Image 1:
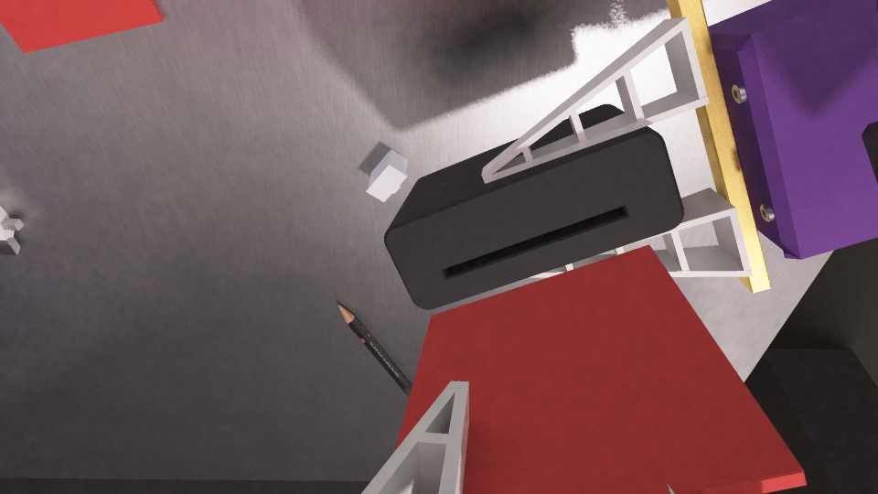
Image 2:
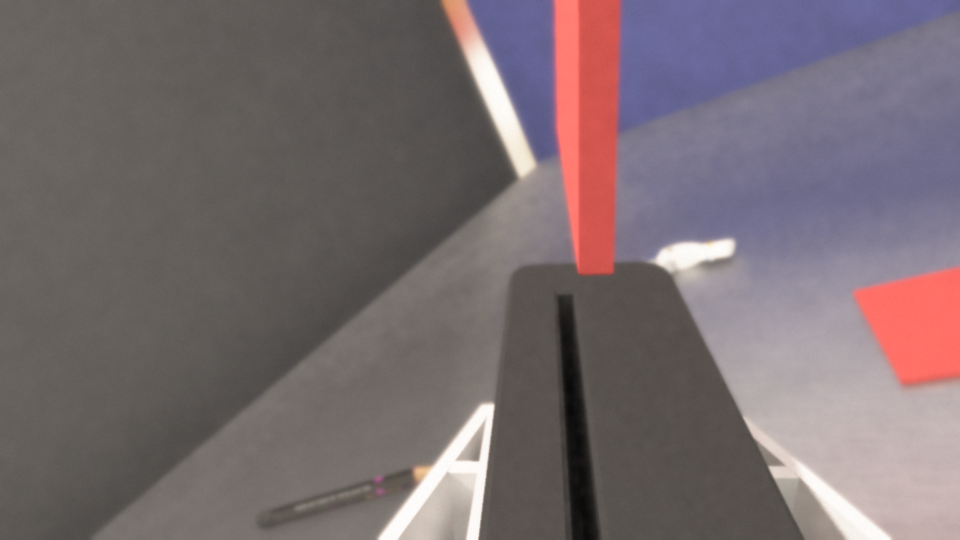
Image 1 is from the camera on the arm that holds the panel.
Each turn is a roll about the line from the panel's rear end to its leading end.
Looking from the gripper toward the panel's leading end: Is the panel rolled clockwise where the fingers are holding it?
no
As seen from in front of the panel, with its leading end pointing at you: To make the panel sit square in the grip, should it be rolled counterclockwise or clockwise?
counterclockwise
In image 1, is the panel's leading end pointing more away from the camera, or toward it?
away
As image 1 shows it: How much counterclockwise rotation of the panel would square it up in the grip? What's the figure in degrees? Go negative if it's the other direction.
-22
